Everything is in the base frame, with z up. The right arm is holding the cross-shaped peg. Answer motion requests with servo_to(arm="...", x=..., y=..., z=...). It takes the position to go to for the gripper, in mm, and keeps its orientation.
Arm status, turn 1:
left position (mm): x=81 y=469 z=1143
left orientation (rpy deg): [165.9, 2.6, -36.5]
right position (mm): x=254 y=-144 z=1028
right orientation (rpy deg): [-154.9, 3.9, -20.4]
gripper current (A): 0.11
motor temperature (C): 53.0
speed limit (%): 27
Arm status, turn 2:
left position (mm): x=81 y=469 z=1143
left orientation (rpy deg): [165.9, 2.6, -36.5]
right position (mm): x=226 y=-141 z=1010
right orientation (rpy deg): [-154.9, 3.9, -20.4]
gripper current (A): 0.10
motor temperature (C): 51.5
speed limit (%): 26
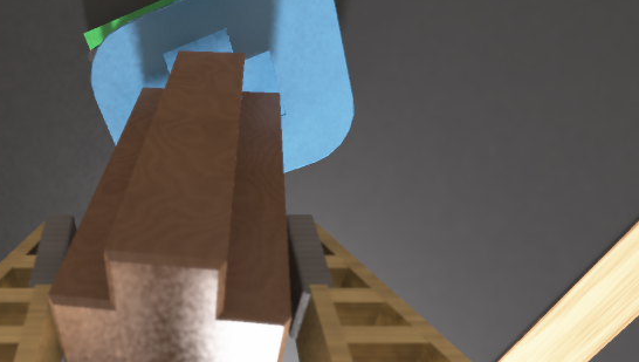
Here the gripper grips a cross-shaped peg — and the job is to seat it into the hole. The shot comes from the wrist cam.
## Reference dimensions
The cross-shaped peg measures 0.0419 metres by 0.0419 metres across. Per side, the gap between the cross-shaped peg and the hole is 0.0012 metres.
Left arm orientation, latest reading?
[165.9, 2.6, -36.5]
